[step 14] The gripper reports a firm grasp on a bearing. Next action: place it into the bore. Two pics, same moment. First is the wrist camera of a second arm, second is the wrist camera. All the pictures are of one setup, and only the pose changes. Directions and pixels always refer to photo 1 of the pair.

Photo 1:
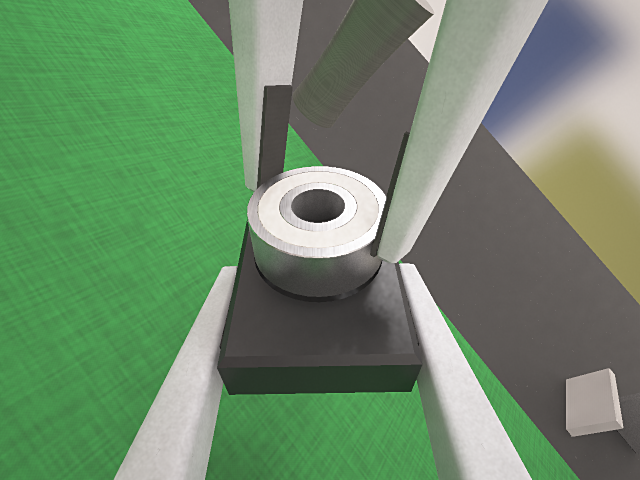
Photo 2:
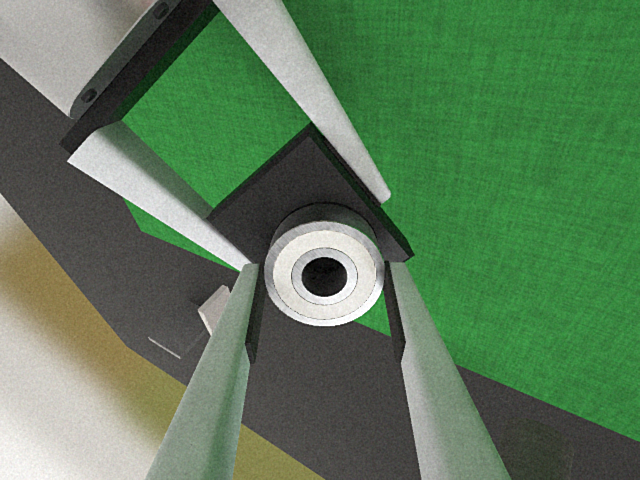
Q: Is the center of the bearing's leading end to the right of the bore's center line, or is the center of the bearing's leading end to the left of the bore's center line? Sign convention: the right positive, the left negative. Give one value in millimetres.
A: 0.1
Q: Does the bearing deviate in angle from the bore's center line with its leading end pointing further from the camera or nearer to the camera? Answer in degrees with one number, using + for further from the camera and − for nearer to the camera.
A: 0
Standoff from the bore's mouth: 2.5 mm

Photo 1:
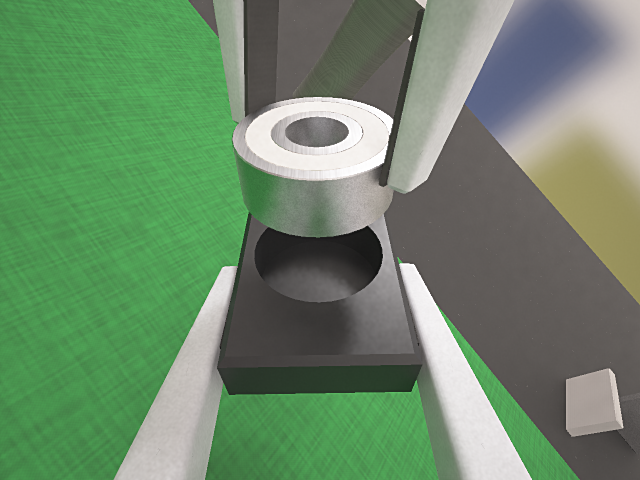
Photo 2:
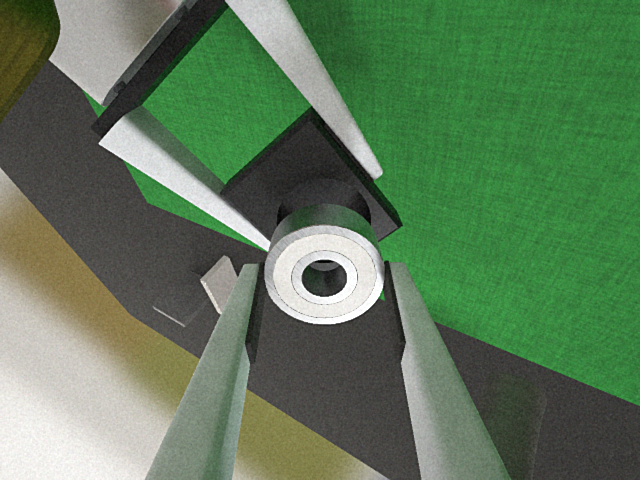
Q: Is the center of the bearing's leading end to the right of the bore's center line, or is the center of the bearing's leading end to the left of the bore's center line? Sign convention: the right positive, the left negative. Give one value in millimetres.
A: 0.0
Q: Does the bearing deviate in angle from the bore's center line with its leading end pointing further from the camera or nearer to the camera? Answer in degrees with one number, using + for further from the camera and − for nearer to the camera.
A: 0
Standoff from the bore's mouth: 26.6 mm
